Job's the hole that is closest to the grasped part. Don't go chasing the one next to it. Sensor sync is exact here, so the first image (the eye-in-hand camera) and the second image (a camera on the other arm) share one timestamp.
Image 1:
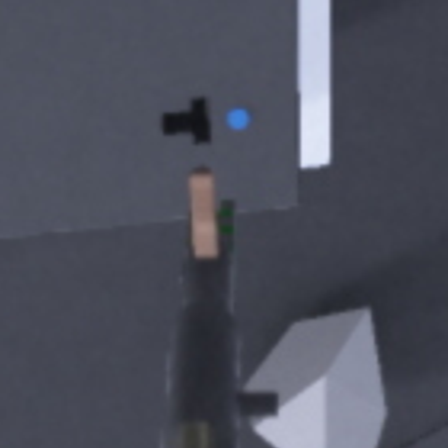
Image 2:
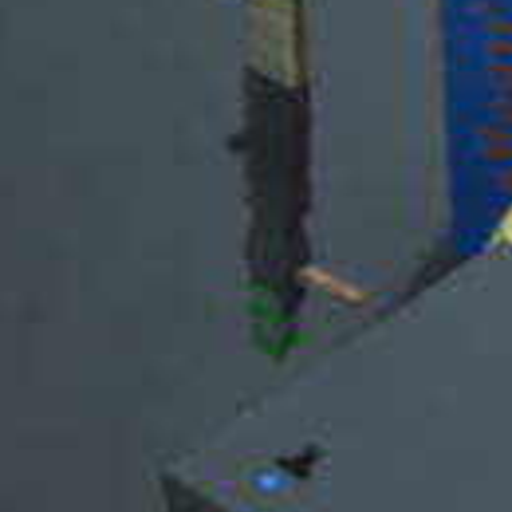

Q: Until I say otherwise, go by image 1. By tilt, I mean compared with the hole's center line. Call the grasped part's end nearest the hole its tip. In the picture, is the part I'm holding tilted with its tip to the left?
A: No

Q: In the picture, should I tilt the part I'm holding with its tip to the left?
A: Yes

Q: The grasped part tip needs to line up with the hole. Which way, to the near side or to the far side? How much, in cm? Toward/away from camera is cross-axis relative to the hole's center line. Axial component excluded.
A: 0.10 cm to the near side

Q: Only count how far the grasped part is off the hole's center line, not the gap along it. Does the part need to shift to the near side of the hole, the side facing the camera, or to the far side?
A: near
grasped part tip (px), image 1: (212, 218)
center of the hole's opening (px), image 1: (186, 122)
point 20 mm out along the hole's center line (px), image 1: (212, 233)
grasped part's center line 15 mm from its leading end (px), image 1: (206, 322)
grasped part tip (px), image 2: (280, 347)
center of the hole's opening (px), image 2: (302, 461)
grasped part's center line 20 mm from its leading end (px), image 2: (277, 177)
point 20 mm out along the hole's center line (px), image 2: (285, 320)
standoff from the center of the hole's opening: 1.62 cm
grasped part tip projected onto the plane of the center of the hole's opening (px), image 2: (293, 459)
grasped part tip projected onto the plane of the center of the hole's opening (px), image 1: (191, 130)
